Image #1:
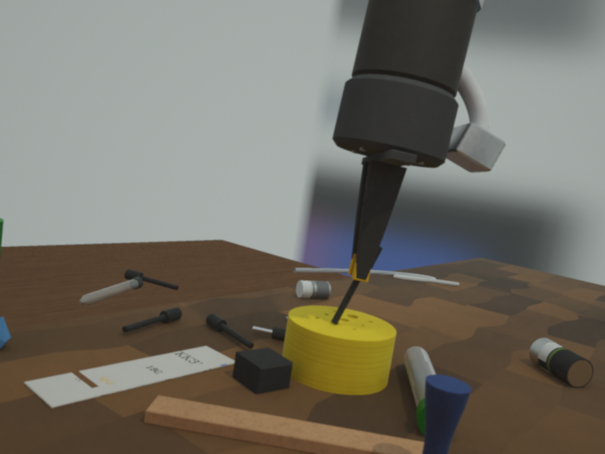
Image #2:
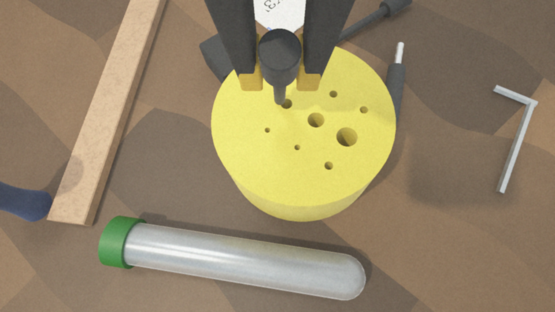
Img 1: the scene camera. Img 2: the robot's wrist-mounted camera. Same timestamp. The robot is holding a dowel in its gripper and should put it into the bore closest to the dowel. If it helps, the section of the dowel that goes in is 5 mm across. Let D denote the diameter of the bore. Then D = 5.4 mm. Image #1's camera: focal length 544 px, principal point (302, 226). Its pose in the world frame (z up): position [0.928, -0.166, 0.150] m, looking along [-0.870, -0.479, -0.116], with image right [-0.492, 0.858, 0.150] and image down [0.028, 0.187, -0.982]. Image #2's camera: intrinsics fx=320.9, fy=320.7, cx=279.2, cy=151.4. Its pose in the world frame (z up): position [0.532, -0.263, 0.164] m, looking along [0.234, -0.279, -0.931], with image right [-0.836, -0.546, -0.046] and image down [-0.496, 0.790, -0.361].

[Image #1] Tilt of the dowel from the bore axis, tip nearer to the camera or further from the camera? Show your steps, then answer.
If it were straight, the dowel would be seen about 74° from end-on
It's seen about 80° from end-on
Its tail end leans 80 - 74 = 6° further from the camera, so its tip points nearer to the camera
=> Nearer
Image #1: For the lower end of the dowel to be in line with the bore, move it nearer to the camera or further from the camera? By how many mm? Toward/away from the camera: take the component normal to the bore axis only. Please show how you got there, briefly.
Image #1: tip at (333, 323), bore at (335, 323)
Image #2: tip at (279, 99), bore at (286, 103)
Let g be the gap along the axis, d the offset away from image #1's camera, and s the offset to the right in image #1
s ≈ -1.1 mm
In image #1 it looks 0.1 mm out along the axis: 0.96 g + 0.28 d = 0.1
In image #2 it looks -2.9 mm across the axis (right is positive): 0.98 d - 0.2 s = -2.9
Solving: g = 1.0 mm, d = -3.2 mm
=> Further, 3.2 mm
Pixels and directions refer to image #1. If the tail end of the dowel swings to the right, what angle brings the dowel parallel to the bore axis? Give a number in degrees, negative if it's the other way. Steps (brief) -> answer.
Tip at (333, 323)
30 mm back along its center line: (353, 286)
If it were straight, that would be at (340, 282)
The difference has a component of 13.6 px to the right
At about 1.4 px/mm, that's 13.6 / 1.4 = 9.7 mm
Its tail end leans asin(9.7 / 30) = 19° that way, so its tip points to the left
=> -19
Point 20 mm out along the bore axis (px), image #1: (339, 296)
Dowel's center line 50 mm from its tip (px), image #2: (279, 66)
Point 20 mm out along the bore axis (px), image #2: (285, 78)
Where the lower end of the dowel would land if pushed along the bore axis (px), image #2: (279, 100)
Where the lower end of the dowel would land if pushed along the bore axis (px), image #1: (333, 324)
